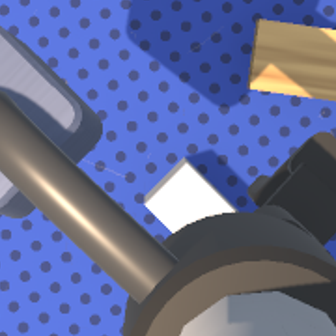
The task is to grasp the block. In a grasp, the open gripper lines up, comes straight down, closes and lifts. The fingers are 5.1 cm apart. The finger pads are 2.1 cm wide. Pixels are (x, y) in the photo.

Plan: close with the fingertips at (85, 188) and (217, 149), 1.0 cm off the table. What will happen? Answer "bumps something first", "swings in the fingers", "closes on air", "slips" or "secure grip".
slips
